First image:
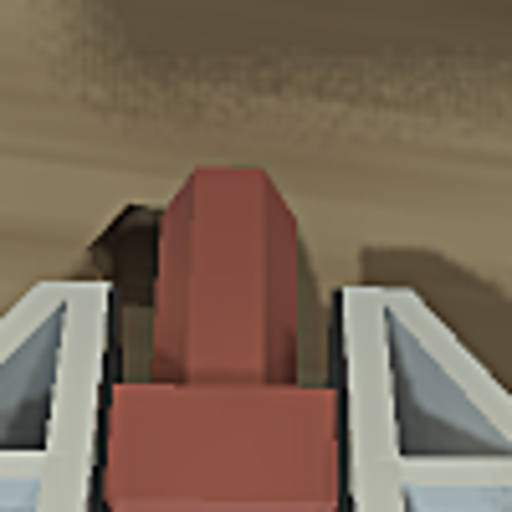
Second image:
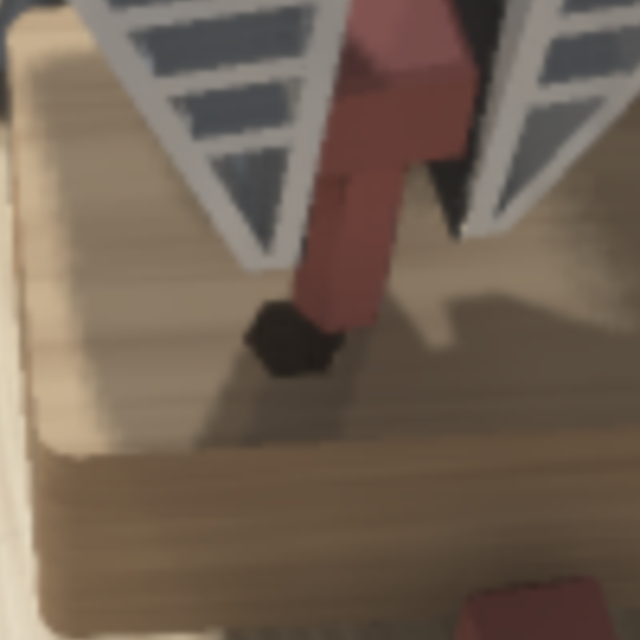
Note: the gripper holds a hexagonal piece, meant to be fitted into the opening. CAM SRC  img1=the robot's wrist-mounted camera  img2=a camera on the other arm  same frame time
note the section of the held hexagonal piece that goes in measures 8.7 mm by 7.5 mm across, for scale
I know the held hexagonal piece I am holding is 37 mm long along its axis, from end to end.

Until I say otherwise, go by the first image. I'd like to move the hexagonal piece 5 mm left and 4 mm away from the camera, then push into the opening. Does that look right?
No. Turn the hexagonal piece 7° clockwise, as seen from its tail end. Then make that move, and slide it straight in.
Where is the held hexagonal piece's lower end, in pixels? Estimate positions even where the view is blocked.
(228, 216)
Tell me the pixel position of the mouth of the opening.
(155, 259)
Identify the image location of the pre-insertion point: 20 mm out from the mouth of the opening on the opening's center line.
(143, 444)
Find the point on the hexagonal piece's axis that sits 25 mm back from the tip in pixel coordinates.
(222, 458)
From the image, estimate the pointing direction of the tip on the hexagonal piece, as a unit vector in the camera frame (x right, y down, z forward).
[-0.01, -0.56, 0.83]
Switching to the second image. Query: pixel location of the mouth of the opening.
(295, 336)
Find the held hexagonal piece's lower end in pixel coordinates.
(338, 293)
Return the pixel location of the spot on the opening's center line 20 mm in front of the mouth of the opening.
(313, 196)
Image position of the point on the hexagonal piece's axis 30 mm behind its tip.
(372, 77)
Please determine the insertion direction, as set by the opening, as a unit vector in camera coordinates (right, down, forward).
[0.02, 0.55, 0.84]
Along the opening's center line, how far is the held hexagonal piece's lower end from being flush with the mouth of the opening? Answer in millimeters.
0 mm
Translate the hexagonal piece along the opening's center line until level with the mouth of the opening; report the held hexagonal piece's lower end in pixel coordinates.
(338, 294)
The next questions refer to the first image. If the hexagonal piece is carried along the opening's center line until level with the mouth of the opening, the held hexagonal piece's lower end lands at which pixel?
(228, 215)
